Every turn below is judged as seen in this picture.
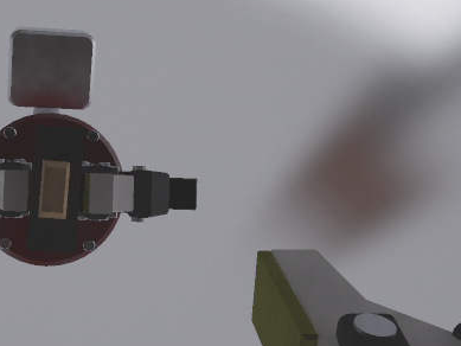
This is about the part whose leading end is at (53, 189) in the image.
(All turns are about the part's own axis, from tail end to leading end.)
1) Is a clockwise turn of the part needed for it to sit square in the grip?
No

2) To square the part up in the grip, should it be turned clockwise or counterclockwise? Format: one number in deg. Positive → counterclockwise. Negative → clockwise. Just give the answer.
2
